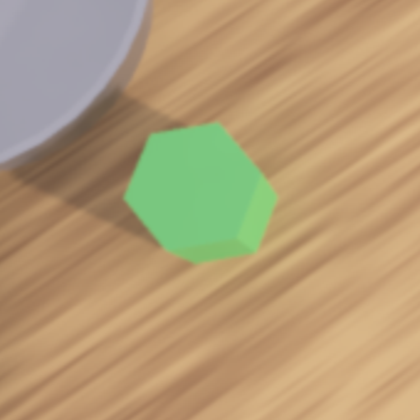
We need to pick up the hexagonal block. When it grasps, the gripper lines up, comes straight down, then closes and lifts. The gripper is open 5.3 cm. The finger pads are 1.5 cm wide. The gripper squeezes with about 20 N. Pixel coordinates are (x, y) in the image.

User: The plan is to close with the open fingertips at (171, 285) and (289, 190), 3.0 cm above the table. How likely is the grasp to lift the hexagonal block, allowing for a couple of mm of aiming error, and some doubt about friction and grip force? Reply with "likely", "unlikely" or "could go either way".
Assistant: could go either way
